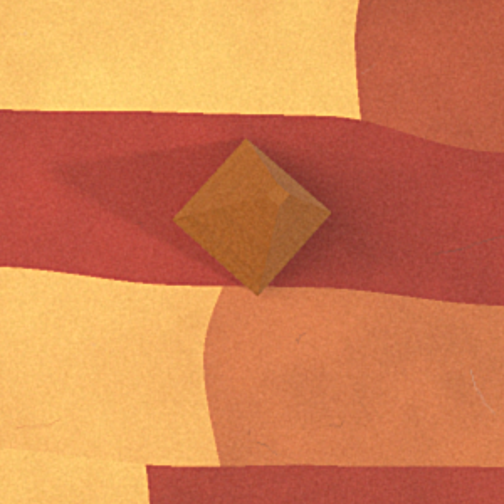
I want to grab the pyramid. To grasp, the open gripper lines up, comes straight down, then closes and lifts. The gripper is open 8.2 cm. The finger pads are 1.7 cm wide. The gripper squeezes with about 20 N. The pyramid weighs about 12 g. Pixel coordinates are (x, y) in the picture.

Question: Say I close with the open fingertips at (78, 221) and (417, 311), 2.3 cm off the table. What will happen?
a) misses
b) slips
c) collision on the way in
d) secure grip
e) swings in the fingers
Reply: b
